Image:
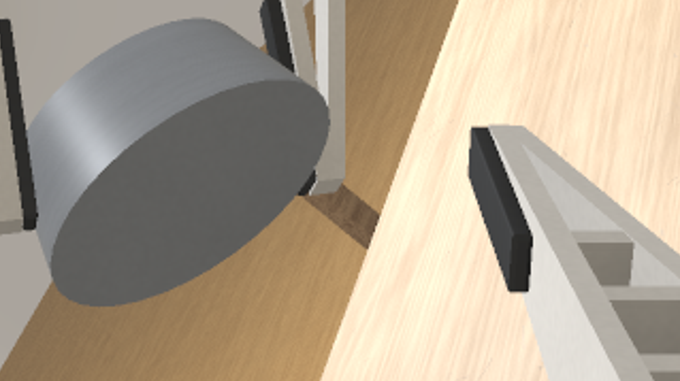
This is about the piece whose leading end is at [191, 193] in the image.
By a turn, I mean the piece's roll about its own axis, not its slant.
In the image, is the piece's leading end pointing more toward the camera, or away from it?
Toward
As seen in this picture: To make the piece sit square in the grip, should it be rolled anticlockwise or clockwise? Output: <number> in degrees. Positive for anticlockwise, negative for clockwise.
-30
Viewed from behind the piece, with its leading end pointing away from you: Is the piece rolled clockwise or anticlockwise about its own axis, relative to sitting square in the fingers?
Clockwise
